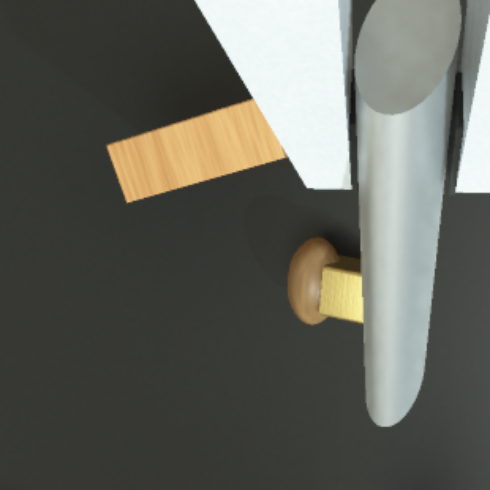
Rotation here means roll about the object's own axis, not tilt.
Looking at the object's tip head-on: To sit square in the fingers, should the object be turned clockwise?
Yes
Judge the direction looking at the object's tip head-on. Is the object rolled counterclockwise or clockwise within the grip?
Counterclockwise
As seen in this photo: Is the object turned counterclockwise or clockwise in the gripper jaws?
Clockwise
